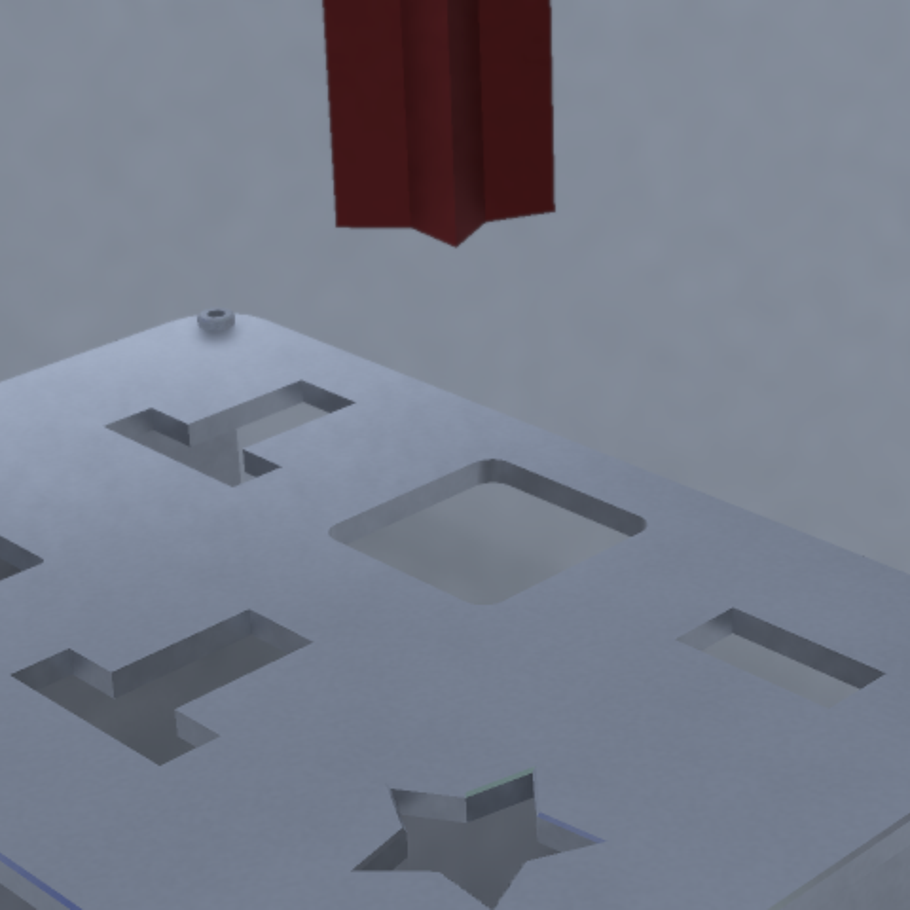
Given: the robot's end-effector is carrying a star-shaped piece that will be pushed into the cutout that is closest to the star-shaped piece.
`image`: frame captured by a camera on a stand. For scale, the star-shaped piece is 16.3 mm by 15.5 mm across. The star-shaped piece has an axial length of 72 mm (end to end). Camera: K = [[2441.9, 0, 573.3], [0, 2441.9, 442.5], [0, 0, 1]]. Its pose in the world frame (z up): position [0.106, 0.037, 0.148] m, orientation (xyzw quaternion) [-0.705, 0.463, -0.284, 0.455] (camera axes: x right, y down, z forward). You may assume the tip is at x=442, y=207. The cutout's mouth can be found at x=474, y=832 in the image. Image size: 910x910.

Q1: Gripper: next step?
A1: It's lined up and straight, so slide it straight in.

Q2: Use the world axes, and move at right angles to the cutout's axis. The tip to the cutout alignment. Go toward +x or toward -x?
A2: +x

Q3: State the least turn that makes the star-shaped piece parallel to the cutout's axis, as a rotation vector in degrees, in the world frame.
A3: [-1, 0, 0]

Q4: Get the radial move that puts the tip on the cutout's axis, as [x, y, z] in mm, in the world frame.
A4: [0.7, 0.1, 0.0]

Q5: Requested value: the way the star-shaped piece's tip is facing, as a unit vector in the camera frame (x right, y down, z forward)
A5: [0.01, 0.90, 0.43]

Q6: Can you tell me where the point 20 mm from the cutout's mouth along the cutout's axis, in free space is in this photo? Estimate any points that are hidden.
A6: x=464, y=627

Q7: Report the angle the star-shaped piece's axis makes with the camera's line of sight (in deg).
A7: 70°

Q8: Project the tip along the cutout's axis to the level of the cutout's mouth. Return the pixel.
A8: x=471, y=836
